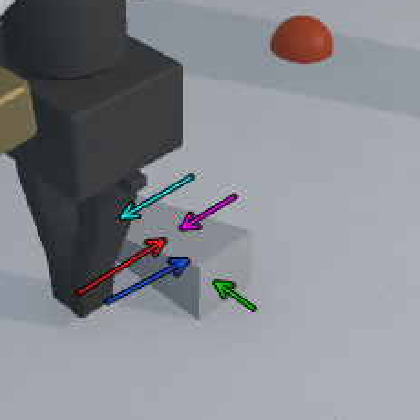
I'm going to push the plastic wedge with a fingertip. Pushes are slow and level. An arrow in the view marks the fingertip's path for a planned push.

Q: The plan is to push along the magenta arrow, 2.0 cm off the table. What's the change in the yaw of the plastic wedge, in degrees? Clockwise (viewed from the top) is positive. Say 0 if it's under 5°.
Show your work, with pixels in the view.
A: The push goes from [234, 196] to [182, 227].
In the view, it goes mostly left.
The center of mass is at [170, 247]. Projected to the push's height, it's at [170, 234].
The push's line passes through the center of mass.
Pushing left, through the center of mass, slides it with almost no turn.
Answer: 0
